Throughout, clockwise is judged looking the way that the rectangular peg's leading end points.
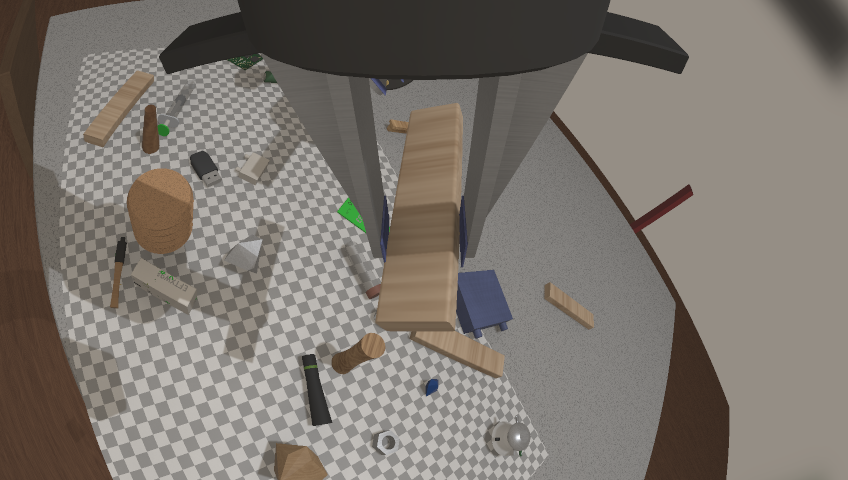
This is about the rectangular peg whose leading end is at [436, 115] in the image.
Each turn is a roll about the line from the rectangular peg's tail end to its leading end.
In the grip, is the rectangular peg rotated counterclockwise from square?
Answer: yes

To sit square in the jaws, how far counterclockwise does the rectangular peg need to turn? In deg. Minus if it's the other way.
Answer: -17
